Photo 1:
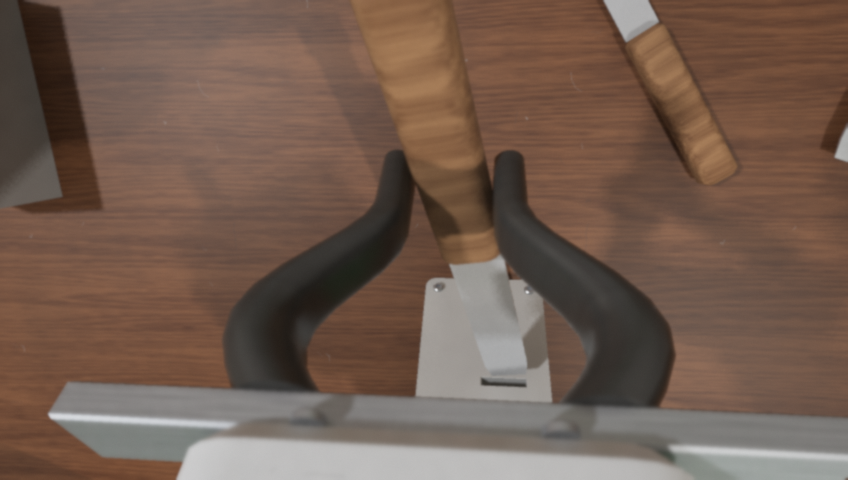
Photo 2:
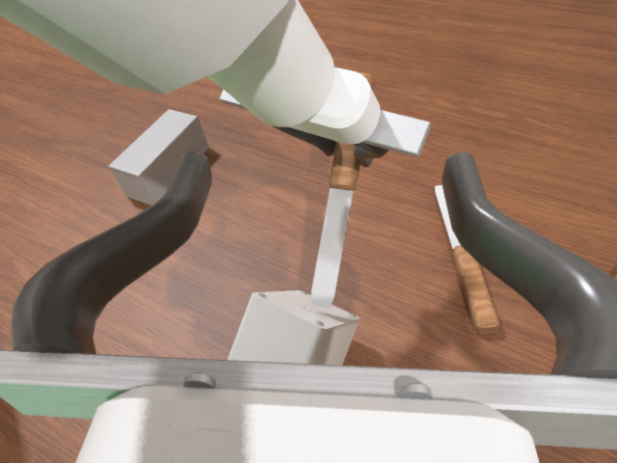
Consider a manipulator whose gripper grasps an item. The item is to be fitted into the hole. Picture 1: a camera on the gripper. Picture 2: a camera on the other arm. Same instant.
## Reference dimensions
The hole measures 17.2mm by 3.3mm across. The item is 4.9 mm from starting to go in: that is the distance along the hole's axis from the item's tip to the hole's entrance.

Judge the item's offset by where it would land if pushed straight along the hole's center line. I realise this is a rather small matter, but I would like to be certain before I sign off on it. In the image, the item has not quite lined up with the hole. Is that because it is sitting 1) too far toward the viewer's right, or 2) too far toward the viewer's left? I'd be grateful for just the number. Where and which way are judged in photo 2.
1

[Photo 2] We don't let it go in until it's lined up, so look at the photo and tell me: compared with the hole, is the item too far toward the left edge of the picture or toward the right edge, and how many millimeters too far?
Toward the right edge, 1.7 mm

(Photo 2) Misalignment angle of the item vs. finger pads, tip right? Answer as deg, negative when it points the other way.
11

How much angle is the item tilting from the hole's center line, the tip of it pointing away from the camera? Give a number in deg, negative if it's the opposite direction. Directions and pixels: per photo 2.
-3

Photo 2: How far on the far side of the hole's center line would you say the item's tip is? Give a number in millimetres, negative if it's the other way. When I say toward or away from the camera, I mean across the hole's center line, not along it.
0.2

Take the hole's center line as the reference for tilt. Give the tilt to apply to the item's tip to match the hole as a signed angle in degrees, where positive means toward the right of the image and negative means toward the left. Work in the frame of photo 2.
-10°

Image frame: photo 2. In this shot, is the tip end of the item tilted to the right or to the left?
It's tilted to the right.
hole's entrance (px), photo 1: (503, 381)
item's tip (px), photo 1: (508, 374)
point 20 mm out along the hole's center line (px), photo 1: (507, 356)
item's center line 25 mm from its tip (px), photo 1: (499, 340)
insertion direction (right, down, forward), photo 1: [0.05, 0.67, 0.74]
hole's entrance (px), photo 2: (315, 312)
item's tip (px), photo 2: (320, 306)
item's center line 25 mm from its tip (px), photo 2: (327, 266)
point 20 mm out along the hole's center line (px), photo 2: (326, 282)
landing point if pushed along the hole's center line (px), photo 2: (317, 313)
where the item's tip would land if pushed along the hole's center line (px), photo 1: (508, 380)

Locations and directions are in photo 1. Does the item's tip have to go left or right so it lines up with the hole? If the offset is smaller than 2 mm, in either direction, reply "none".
none

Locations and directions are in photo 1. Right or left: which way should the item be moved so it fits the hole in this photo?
left
